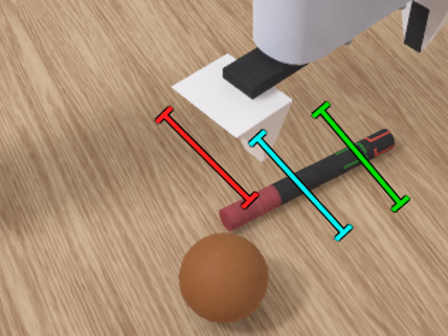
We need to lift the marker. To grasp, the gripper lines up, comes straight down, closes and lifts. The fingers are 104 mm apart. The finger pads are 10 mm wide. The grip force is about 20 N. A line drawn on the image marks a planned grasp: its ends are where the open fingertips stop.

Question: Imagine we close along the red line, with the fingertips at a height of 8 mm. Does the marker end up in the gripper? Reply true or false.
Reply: false
